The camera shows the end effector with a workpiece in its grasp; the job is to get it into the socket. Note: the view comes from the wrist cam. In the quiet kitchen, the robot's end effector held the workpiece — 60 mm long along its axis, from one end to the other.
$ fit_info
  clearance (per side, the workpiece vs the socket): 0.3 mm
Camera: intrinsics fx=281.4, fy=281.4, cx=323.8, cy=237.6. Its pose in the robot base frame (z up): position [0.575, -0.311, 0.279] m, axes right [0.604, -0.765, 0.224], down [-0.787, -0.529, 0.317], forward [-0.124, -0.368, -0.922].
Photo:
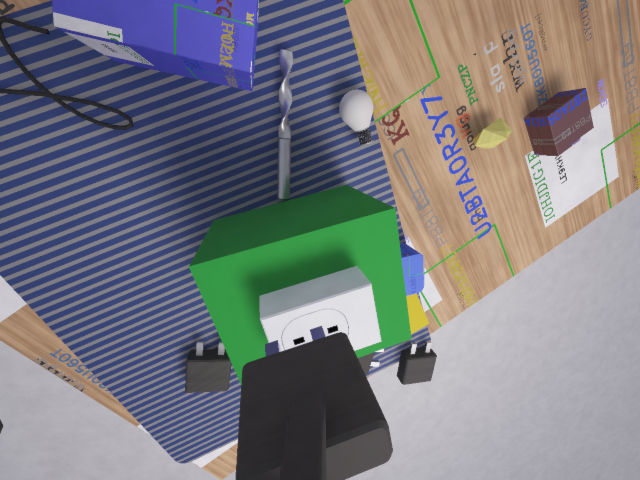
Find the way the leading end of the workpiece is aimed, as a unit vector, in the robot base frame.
[0.01, 0.00, -1.00]

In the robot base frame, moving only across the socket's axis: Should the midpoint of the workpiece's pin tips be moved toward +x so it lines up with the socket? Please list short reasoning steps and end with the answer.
Move to the right ≈ 11.4 mm, along [0.76, -0.65, 0.00]
Move further from the camera ≈ 26.7 mm, along [-0.65, -0.76, 0.00]
x: 11.4 × 0.76 + 26.7 × -0.65 = -8.7 mm
Answer: No

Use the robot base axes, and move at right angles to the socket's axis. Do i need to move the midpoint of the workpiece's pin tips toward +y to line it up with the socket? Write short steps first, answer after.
Move to the right ≈ 11.4 mm, along [0.76, -0.65, 0.00]
Move further from the camera ≈ 26.7 mm, along [-0.65, -0.76, 0.00]
y: 11.4 × -0.65 + 26.7 × -0.76 = -27.7 mm
Answer: No

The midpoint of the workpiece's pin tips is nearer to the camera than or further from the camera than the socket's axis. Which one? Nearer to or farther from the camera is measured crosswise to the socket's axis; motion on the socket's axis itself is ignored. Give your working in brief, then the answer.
Leading end at (294, 337), socket at (316, 335)
Gap along the axis ≈ 29.5 mm
Pushed straight in, it lands at (288, 304)
Its miss has a component of 37.2 px nearer to the camera
Scale that way ≈ 1.39 px/mm
Offset = 37.2 / 1.39 = 26.8 mm
Answer: Nearer

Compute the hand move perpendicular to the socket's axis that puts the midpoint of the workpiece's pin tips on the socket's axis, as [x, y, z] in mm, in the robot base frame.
[-8.8, -27.7, 0.0]

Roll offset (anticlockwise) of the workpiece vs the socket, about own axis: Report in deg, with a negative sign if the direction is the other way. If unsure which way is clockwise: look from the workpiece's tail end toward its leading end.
0

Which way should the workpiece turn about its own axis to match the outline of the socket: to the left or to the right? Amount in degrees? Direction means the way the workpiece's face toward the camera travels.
0 degrees

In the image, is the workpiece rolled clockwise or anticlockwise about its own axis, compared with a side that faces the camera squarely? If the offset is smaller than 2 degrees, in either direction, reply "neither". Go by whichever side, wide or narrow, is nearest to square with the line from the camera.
Anticlockwise

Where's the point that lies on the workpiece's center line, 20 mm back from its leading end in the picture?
(300, 368)

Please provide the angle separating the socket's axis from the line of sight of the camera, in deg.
39 degrees

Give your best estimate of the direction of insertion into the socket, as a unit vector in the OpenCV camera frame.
[-0.22, -0.32, 0.92]

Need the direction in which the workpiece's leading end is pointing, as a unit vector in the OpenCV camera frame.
[-0.22, -0.32, 0.92]

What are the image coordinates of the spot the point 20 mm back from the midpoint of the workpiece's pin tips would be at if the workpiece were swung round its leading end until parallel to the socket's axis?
(300, 367)

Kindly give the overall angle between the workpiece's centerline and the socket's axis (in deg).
0 degrees
